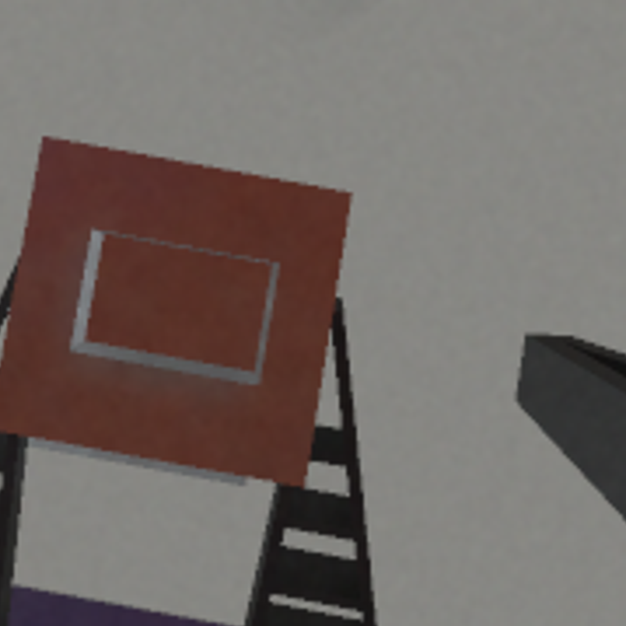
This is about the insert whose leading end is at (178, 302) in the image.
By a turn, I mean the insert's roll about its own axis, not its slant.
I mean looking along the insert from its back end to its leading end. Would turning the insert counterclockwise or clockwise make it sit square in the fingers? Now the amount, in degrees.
0 degrees
